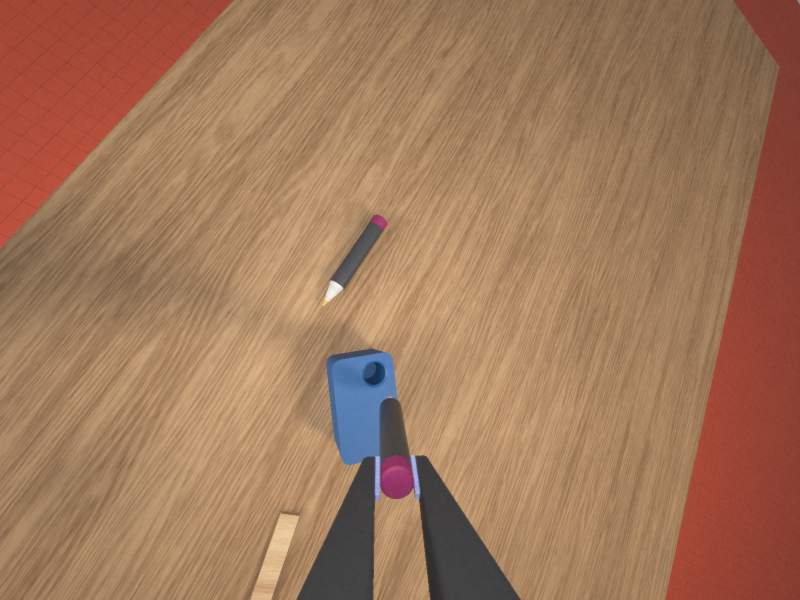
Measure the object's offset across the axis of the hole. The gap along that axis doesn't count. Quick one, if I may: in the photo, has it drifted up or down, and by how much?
Down, 16.2 mm
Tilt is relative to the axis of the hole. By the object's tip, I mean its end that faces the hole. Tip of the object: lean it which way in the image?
Left
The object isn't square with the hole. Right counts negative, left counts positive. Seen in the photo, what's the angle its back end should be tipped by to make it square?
-16°
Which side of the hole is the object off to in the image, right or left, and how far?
Right, 9.0 mm
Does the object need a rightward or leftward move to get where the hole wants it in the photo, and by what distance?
Leftward, 9.0 mm
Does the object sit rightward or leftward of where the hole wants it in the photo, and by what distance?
Rightward, 9.0 mm
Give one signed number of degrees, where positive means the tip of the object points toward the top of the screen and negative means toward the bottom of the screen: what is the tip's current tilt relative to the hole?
9
